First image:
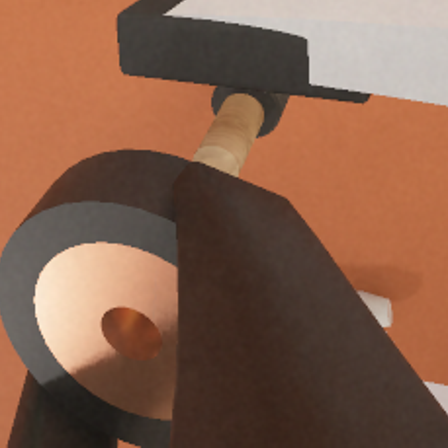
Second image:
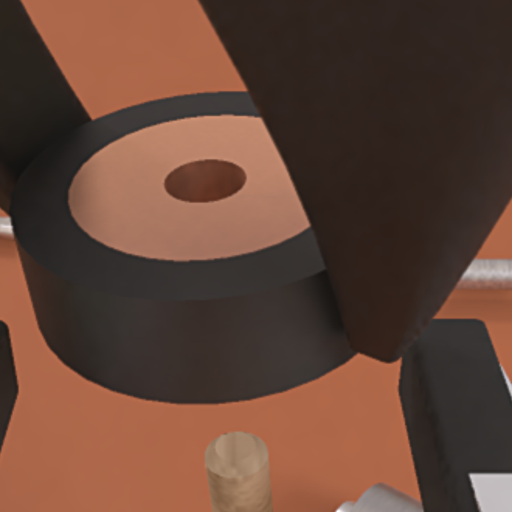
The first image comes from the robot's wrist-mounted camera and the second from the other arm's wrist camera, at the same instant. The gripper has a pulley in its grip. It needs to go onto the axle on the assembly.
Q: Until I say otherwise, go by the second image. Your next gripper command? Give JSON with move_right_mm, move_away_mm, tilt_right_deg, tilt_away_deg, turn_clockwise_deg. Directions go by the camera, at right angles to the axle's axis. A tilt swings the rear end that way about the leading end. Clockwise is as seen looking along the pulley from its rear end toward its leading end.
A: {"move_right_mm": 0.0, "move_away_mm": 0.0, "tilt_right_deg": 0, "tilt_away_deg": 0, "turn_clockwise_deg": 0}
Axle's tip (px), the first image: (213, 171)
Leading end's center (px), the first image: (164, 268)
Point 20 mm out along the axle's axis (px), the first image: (174, 247)
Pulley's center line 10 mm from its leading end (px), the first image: (138, 318)
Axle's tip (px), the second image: (235, 446)
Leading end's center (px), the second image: (216, 285)
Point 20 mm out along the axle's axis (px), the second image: (220, 318)
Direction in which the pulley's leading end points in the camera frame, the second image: [0.07, 0.75, 0.65]
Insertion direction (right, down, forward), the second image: [0.08, 0.75, 0.65]
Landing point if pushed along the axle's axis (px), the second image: (235, 446)
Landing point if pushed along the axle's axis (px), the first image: (213, 171)
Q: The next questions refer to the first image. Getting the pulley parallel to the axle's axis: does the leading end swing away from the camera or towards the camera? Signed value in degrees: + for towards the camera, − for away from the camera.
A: 0
